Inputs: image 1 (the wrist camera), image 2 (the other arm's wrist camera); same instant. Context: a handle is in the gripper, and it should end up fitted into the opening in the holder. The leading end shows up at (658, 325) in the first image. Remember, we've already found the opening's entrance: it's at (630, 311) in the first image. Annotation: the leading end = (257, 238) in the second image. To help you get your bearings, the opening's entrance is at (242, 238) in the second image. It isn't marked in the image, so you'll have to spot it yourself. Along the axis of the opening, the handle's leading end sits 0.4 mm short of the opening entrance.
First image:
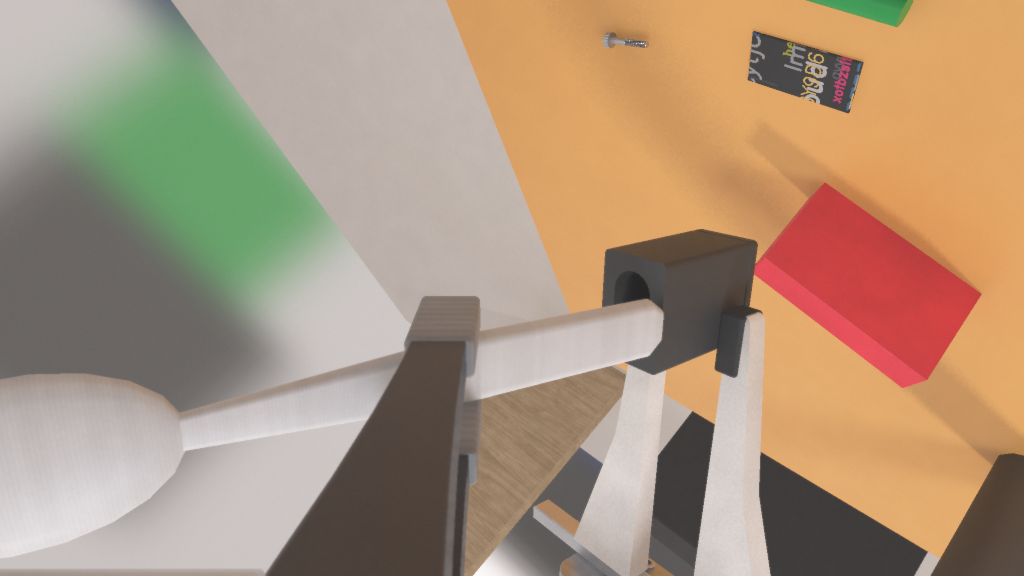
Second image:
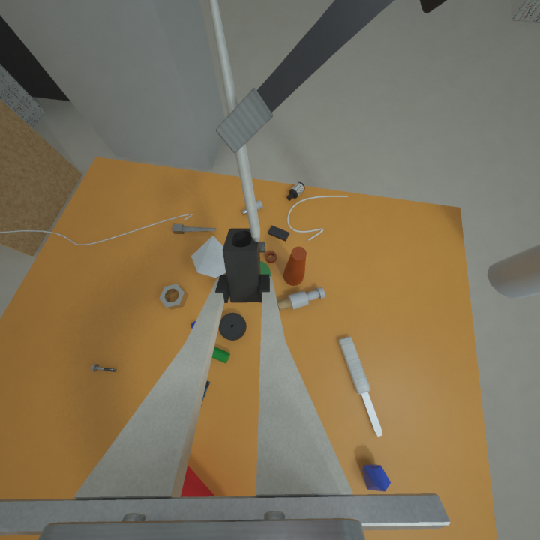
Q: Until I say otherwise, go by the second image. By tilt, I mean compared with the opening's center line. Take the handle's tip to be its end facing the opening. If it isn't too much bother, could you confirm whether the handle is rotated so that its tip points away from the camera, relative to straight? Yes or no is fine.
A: No

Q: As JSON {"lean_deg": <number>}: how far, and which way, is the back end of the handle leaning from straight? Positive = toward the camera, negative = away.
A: {"lean_deg": -2}

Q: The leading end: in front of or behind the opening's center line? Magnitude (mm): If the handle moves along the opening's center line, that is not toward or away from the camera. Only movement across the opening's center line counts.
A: In front, 1.7 mm

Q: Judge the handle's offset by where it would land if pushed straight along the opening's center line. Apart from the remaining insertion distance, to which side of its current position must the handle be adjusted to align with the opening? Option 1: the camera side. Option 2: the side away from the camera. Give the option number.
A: 2

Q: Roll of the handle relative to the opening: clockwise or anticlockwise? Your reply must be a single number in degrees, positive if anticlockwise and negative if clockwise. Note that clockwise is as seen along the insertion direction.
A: +1

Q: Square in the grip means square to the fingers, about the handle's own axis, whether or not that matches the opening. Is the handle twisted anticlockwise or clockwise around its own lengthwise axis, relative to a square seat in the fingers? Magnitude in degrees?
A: Anticlockwise, 1°

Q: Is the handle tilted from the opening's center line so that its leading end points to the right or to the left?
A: Right

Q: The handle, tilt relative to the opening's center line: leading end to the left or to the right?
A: Right
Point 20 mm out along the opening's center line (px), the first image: (573, 329)
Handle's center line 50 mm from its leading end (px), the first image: (477, 365)
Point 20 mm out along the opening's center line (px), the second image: (239, 206)
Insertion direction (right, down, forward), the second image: [0.01, 0.81, 0.58]
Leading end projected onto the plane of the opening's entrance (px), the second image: (257, 238)
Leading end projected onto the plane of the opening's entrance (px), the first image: (659, 324)

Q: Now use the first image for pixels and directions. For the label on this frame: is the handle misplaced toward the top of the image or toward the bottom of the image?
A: Bottom
